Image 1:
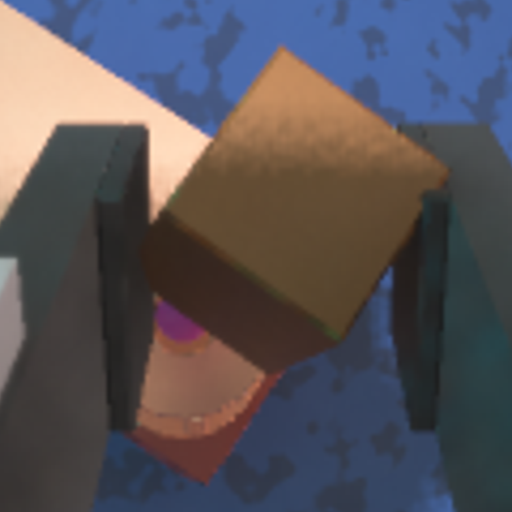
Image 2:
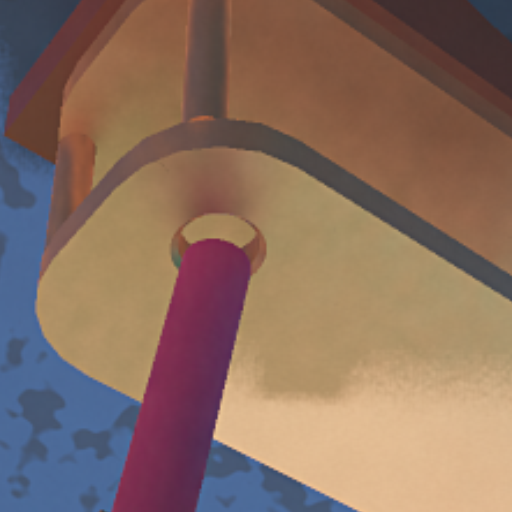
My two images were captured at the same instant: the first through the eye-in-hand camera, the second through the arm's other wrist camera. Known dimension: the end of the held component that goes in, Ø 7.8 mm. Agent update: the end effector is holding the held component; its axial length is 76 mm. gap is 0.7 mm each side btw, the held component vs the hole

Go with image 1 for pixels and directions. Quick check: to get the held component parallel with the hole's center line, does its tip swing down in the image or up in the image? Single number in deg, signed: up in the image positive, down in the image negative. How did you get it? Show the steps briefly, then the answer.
Tip at (182, 316)
50 mm back along its center line: (250, 250)
If it were straight, that would be at (181, 225)
The difference has a component of 21.6 px down in the image
At about 9.2 px/mm, that's 21.6 / 9.2 = 2.3 mm
Its rear end leans asin(2.3 / 50) = 3° that way, so its tip points up in the image
So: -3
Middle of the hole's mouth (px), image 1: (181, 321)
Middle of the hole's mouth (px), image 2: (218, 250)
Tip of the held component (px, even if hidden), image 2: (217, 263)
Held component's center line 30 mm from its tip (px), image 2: (165, 464)
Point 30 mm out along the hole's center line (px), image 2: (210, 462)
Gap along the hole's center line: 1.6 mm
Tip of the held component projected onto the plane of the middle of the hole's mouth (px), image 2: (217, 253)
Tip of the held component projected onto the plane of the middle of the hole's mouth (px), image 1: (182, 318)
